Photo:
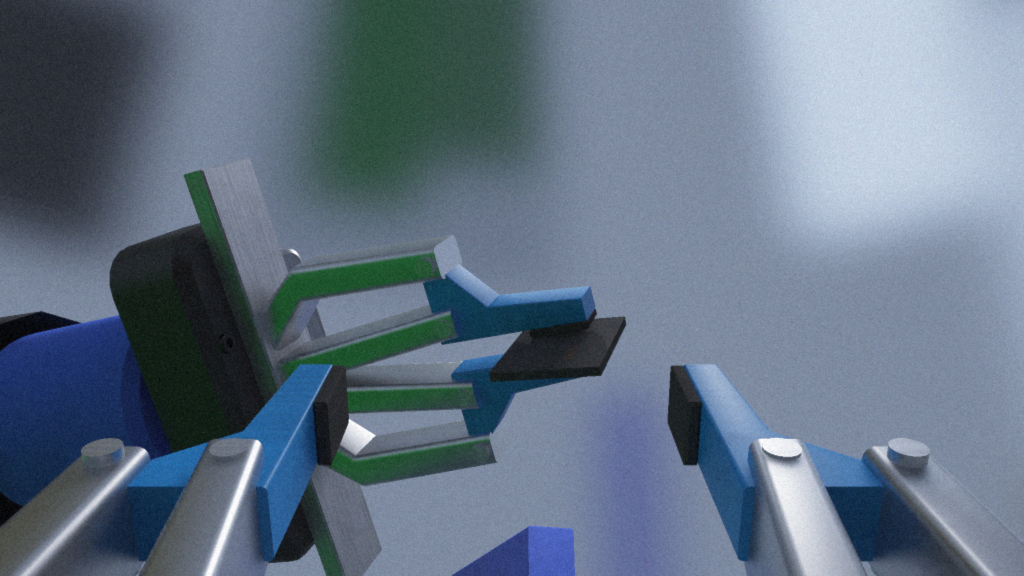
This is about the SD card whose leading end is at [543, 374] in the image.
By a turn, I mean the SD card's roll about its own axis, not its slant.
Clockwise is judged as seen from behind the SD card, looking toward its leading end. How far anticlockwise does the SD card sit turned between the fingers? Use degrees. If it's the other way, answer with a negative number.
+5.5
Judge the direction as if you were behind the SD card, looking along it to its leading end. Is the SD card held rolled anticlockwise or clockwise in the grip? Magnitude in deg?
Anticlockwise, 5.5 degrees
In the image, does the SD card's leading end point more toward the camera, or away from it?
Toward
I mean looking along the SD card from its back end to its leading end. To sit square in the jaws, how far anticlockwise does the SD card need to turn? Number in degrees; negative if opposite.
-5.5
